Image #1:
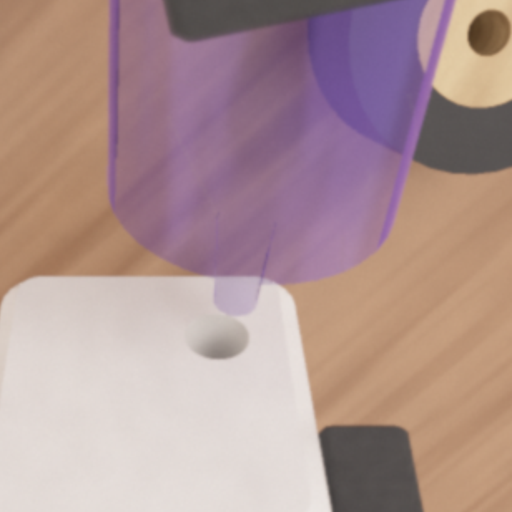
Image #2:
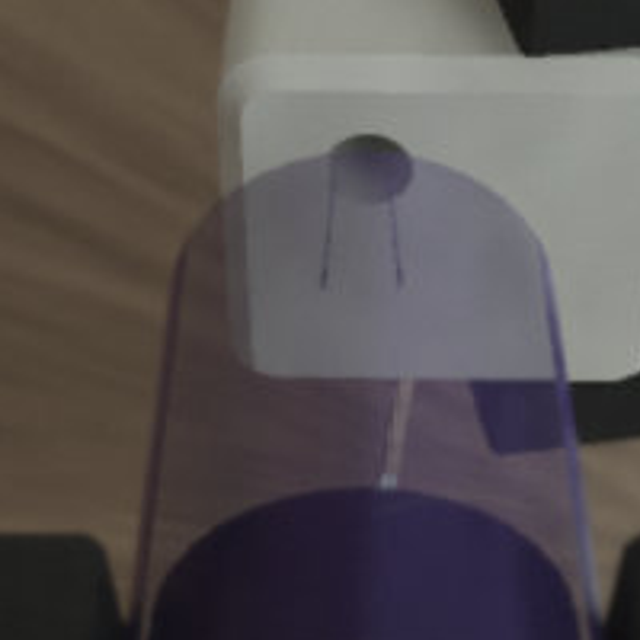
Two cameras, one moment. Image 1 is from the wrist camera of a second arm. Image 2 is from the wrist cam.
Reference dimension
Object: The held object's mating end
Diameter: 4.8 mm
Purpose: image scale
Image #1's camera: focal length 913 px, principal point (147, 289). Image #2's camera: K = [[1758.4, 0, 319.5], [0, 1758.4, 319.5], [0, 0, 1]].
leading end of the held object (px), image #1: (235, 301)
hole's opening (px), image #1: (217, 336)
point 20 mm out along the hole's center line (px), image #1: (230, 149)
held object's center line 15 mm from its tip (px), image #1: (254, 160)
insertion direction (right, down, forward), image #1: [0.00, 0.74, 0.67]
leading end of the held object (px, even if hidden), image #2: (361, 189)
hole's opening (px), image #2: (368, 170)
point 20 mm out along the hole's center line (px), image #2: (363, 379)
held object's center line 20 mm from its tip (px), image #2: (362, 401)
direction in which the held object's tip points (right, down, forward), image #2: [0.02, -0.64, 0.77]
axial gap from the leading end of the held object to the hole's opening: 4.0 mm
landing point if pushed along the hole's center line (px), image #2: (362, 153)
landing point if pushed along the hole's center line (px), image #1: (232, 333)
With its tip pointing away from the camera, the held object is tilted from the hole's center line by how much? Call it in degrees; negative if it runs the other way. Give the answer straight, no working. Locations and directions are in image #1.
0.8
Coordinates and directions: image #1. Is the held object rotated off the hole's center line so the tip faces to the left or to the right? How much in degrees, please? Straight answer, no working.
left, 2.1 deg
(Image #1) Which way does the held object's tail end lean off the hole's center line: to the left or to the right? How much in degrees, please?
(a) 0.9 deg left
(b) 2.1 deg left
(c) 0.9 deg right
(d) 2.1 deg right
d
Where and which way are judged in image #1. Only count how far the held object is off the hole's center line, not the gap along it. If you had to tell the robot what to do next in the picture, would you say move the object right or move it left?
I'd say move it left.
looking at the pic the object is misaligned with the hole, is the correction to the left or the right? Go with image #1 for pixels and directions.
to the left
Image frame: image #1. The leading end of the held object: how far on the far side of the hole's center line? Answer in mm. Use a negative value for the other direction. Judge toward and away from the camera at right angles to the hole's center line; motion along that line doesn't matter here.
0.6
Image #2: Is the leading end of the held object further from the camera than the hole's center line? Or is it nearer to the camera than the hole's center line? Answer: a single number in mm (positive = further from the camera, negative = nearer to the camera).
-1.4
